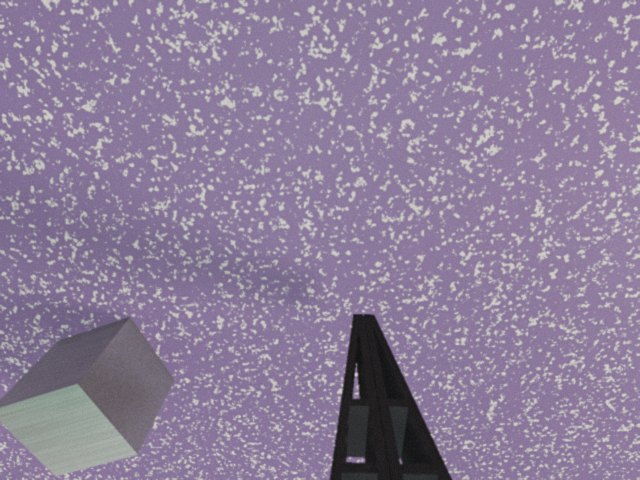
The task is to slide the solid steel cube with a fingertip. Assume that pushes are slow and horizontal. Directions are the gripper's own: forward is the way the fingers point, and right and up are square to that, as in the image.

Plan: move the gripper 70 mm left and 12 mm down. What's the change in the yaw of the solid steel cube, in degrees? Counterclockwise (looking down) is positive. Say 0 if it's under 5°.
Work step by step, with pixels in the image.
The push goes from [362, 330] to [106, 361].
In the image, it goes mostly left.
The center of mass is at [94, 393].
The push's line passes above the center of mass.
Pushing left, above the center of mass, turns it counterclockwise.
Answer: 16

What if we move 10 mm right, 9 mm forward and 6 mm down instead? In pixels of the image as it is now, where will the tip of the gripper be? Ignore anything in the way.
[395, 329]

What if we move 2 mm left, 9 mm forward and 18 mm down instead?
[349, 358]

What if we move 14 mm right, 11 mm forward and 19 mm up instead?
[414, 247]
